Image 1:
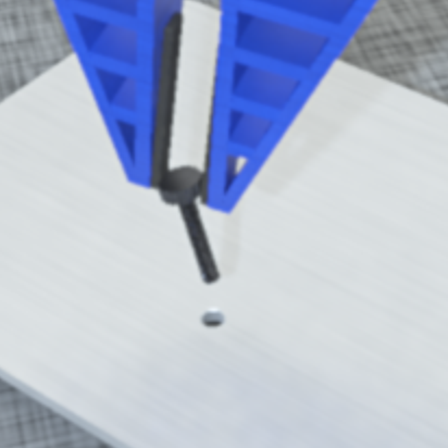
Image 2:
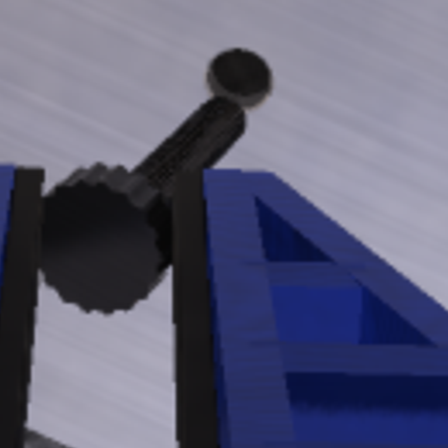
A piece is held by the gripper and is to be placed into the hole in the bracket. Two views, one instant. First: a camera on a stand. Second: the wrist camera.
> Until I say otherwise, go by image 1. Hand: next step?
Tilt the piece's rear end 10.6 deg right and 5.8 deg to the near side, pivoting on its tip. Shift the piece 0.05 cm to the near side. Then slide it straight in.
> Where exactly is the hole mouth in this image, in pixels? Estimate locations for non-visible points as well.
(213, 318)
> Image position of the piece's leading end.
(211, 279)
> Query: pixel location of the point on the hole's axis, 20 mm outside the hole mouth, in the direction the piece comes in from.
(204, 221)
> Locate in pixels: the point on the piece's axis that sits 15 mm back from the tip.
(186, 202)
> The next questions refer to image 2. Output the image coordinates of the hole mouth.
(238, 80)
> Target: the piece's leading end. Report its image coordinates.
(223, 118)
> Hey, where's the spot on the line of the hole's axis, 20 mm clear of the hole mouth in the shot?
(190, 217)
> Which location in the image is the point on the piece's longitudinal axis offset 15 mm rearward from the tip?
(126, 215)
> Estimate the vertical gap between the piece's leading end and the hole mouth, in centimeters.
0.78 cm
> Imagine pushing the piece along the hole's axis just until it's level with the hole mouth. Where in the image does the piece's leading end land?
(240, 70)
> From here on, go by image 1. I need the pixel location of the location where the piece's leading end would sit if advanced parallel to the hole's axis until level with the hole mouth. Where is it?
(214, 315)
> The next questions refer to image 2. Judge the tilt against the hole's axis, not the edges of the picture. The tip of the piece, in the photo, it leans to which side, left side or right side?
right
